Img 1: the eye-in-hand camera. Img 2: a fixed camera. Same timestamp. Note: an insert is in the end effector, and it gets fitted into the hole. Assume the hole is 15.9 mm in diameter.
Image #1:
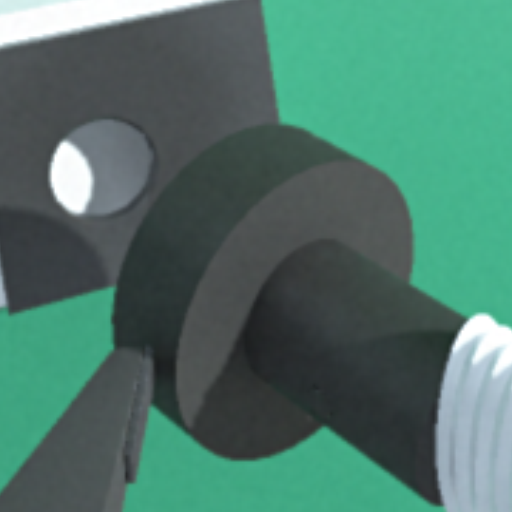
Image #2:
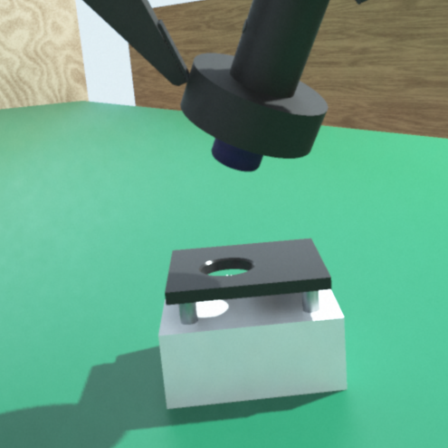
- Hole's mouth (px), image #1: (104, 171)
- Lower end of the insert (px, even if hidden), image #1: (184, 231)
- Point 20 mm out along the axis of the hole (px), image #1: (130, 209)
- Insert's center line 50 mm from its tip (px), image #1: (460, 415)
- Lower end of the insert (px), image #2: (234, 159)
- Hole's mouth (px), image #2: (227, 266)
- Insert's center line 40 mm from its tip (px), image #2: (281, 27)
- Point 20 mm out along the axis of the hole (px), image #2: (221, 201)
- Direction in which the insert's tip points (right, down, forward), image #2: [-0.34, 0.83, 0.43]
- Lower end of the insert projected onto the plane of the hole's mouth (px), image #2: (243, 265)
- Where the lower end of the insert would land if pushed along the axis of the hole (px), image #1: (135, 167)

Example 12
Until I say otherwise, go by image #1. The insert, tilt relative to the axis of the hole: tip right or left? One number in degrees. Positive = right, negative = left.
-23.9

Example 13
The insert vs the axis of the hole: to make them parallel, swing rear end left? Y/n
Yes

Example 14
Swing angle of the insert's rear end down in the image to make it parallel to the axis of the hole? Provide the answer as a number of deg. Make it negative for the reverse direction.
-10.6

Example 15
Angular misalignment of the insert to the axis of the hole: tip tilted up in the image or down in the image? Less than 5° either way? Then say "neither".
Up
